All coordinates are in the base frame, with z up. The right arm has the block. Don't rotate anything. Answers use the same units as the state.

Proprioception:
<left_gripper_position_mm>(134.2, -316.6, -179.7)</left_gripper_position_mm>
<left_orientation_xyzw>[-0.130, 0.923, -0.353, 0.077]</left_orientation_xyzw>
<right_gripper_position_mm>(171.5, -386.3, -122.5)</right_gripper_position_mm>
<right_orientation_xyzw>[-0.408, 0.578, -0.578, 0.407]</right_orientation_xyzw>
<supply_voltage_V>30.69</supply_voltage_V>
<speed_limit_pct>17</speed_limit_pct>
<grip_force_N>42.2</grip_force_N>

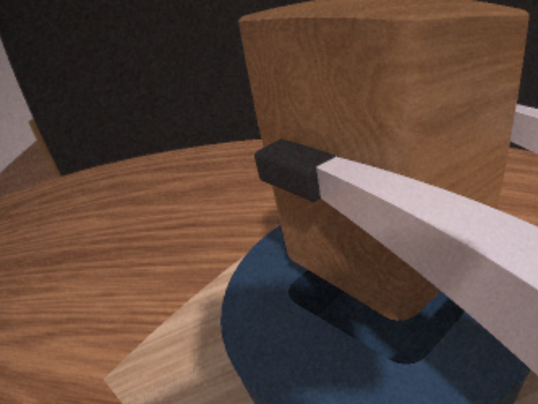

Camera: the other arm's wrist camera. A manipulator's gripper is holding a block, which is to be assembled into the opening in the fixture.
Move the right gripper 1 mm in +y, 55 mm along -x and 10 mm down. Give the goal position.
(116.5, -385.3, -132.5)

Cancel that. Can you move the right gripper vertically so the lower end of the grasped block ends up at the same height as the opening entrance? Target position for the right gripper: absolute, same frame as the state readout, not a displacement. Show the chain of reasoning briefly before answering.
Now at (171.5, -386.3, -122.5)
Move by (0.0, 0.0, -11.0)
x: 171.5 + 0.0 = 171.5
y: -386.3 + 0.0 = -386.3
z: -122.5 - 11.0 = -133.5
Answer: (171.5, -386.3, -133.5)
